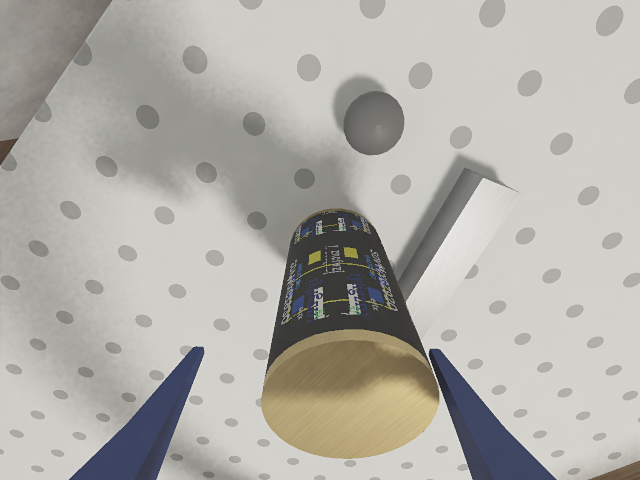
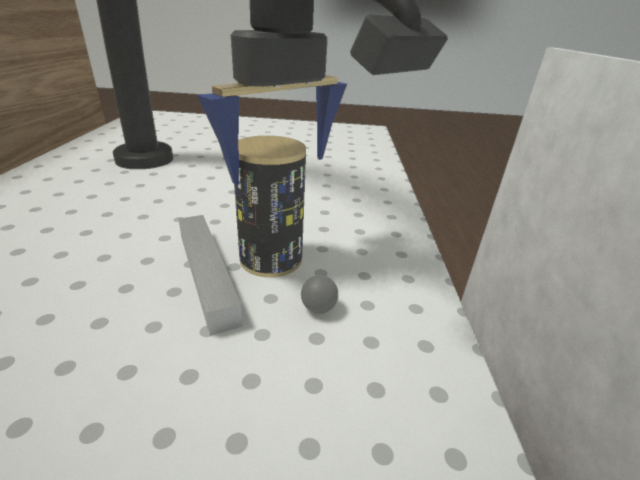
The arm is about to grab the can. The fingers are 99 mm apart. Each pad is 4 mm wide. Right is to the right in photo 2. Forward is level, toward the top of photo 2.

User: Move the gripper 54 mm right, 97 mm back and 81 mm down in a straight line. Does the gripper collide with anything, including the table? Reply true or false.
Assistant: false
